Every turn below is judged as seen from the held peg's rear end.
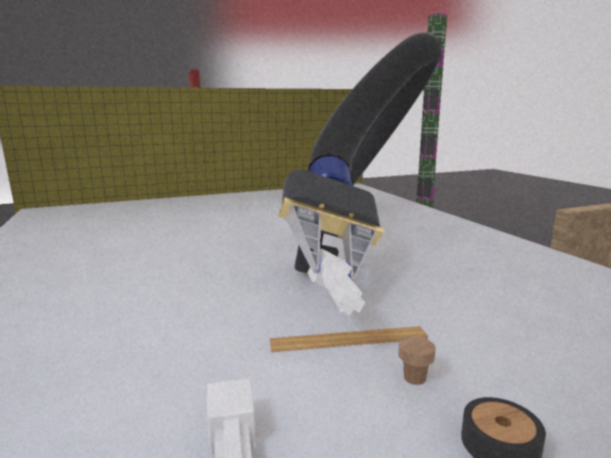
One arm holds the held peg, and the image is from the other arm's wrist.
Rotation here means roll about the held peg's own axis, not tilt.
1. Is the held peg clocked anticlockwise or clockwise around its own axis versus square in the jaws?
Anticlockwise
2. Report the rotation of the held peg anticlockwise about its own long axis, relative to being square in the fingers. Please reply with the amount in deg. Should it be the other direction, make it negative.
10
